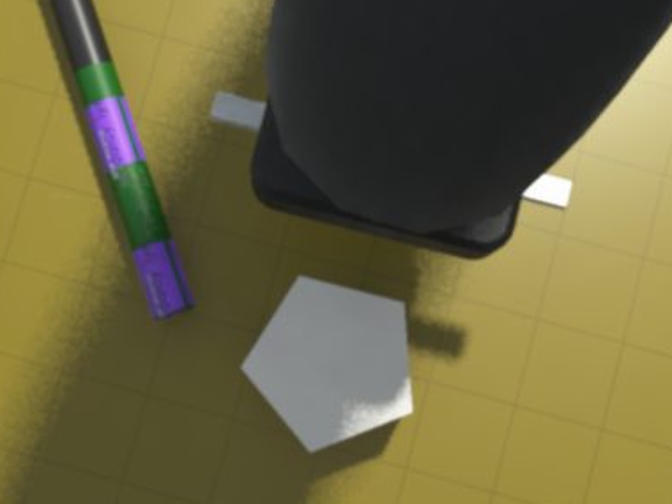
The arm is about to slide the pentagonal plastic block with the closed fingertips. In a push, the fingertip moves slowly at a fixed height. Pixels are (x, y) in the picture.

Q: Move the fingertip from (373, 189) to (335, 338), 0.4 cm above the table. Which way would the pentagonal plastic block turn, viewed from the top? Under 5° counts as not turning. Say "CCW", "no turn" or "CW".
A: no turn
